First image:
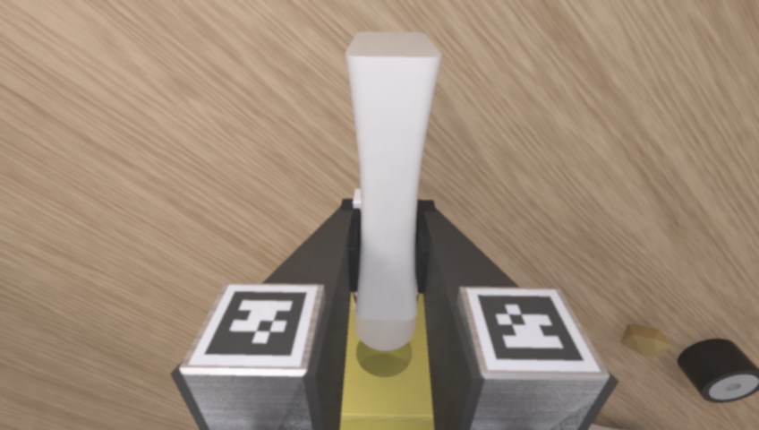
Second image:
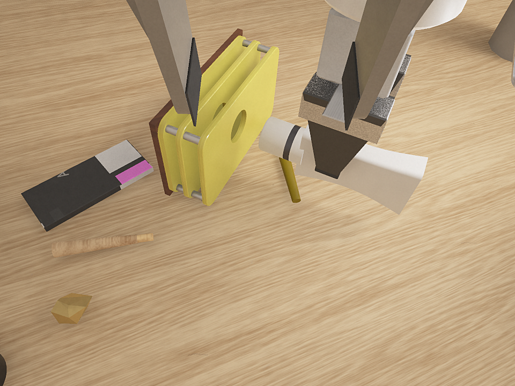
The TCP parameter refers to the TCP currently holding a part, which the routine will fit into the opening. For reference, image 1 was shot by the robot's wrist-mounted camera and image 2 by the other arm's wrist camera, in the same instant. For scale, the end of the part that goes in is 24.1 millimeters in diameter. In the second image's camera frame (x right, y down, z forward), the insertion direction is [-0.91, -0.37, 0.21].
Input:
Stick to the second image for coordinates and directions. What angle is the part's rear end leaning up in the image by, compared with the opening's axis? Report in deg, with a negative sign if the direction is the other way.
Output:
0

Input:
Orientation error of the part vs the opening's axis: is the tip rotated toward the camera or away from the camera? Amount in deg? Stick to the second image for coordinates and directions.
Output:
0°

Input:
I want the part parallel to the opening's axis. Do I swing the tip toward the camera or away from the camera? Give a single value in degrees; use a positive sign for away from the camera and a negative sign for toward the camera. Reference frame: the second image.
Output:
0

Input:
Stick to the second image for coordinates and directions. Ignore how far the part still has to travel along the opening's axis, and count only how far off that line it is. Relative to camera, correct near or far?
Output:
Far

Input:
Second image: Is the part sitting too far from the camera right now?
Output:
No

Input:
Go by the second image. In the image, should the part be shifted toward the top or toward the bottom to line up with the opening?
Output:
Toward the bottom

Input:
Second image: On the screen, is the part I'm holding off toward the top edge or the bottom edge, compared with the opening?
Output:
top

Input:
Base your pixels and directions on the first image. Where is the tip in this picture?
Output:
(384, 325)

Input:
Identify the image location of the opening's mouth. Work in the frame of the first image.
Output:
(384, 351)

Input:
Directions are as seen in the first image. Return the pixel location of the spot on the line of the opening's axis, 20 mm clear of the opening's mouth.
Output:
(384, 320)

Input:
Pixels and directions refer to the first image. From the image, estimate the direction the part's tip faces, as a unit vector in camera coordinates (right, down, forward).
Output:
[-0.01, 0.84, 0.55]

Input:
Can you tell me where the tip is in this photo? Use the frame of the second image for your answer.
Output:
(265, 133)

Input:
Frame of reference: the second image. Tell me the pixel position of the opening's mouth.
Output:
(238, 126)

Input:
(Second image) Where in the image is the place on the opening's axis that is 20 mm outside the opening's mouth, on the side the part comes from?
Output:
(264, 136)

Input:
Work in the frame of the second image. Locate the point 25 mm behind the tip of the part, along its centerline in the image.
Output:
(299, 145)

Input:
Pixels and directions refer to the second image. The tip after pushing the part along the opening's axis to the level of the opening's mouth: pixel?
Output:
(238, 123)

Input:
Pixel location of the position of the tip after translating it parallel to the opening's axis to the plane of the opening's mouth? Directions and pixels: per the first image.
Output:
(384, 357)

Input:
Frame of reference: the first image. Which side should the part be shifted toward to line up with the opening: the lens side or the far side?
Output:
the far side
